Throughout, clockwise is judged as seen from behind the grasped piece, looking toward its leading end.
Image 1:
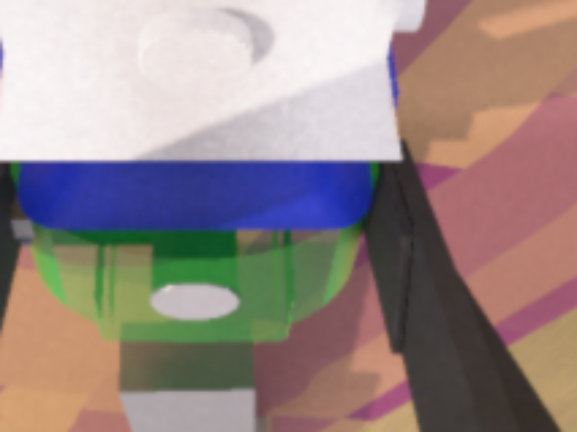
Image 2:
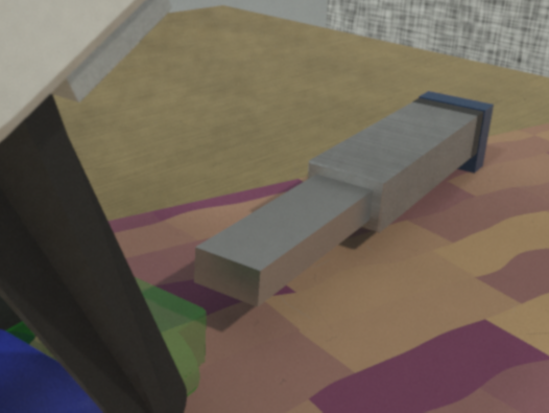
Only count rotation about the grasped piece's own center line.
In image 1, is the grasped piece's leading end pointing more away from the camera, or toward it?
away
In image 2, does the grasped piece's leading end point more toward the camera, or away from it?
away
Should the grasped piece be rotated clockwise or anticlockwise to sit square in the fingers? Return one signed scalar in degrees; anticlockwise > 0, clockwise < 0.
0
